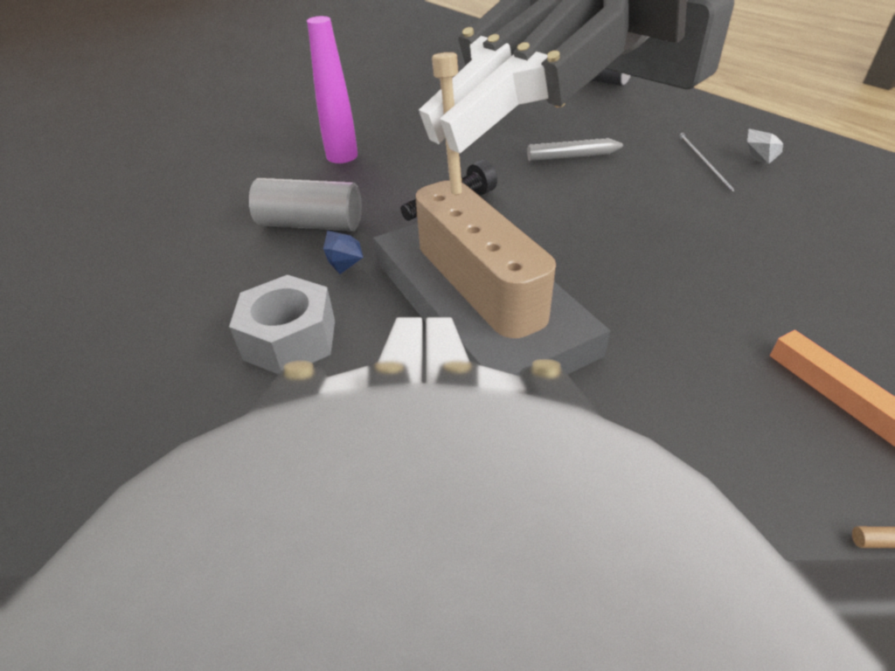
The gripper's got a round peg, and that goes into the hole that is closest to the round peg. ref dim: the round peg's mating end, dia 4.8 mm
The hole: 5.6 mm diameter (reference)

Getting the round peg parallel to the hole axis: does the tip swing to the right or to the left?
left

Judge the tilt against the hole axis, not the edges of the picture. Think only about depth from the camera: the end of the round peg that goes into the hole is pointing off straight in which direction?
Toward the camera

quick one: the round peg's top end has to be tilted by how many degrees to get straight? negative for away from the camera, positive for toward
+8°
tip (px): (456, 193)
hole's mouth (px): (455, 212)
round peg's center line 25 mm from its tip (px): (451, 134)
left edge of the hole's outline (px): (449, 212)
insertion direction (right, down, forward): [0.03, 0.72, 0.69]
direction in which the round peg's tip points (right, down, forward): [0.09, 0.81, 0.57]
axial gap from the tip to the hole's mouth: 9 mm
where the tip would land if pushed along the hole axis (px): (457, 211)
